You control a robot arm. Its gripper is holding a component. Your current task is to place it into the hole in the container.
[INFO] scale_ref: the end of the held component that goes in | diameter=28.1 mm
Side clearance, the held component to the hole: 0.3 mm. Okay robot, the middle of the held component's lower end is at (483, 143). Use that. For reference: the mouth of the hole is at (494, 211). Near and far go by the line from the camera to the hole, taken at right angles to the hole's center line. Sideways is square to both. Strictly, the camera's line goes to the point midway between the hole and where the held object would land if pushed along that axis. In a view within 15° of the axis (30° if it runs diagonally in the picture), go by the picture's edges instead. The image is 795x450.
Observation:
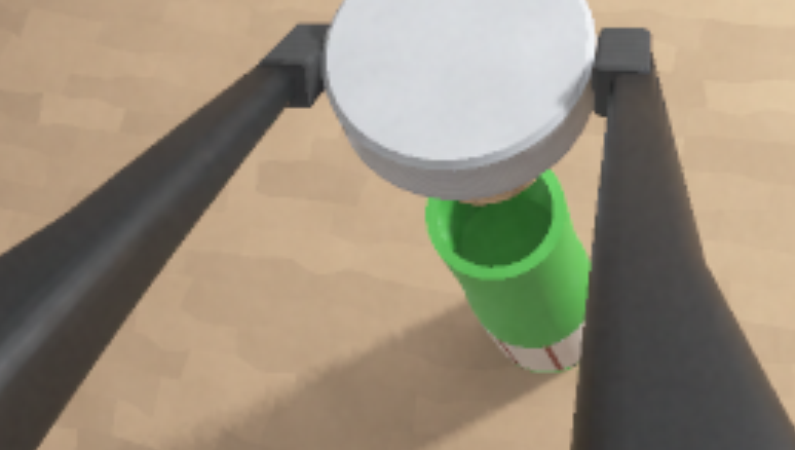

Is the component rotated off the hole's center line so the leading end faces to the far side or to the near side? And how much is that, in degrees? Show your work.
If it were straight, the component would be seen about 25° from end-on
It's seen about 29° from end-on
Its top leans 29 - 25 = 4° to the far side, so its leading end points to the near side
Answer: 4° to the near side

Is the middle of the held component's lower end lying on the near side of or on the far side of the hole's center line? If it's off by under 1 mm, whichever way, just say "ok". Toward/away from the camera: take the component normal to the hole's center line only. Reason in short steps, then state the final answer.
Leading end at (483, 143), hole at (494, 211)
Gap along the axis ≈ 78.1 mm
Pushed straight in, it lands at (540, 274)
Its miss has a component of 76.4 px to the near side
Scale that way ≈ 3.96 px/mm
Offset = 76.4 / 3.96 = 19.3 mm
Answer: Near side
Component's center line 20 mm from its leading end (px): (465, 79)
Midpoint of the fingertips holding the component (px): (468, 47)
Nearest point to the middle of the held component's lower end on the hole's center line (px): (424, 59)
